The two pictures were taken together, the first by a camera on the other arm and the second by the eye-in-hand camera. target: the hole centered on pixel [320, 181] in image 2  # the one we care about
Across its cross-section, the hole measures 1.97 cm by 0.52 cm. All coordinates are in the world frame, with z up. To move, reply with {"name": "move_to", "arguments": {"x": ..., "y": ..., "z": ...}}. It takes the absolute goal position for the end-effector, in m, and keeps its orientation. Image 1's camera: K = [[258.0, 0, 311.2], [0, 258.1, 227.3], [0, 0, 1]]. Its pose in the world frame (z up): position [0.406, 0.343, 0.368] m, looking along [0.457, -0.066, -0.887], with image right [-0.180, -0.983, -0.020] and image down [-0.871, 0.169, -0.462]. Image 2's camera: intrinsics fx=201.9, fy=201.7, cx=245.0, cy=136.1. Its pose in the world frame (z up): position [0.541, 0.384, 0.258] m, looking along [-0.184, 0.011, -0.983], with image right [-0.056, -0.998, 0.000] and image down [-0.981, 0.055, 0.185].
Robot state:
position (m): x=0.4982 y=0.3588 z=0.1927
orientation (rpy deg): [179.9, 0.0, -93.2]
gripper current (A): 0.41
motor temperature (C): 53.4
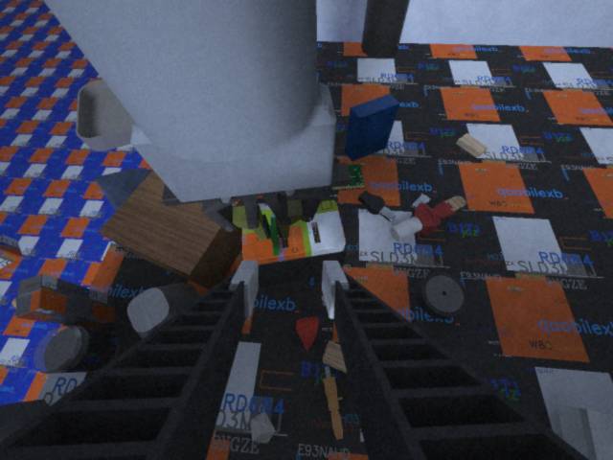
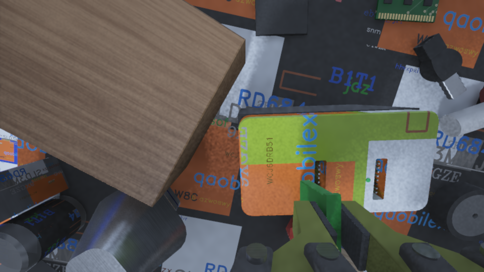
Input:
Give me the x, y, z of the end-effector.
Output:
x=0.4982 y=0.3588 z=0.1927

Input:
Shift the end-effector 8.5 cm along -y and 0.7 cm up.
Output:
{"name": "move_to", "arguments": {"x": 0.4982, "y": 0.2738, "z": 0.1997}}
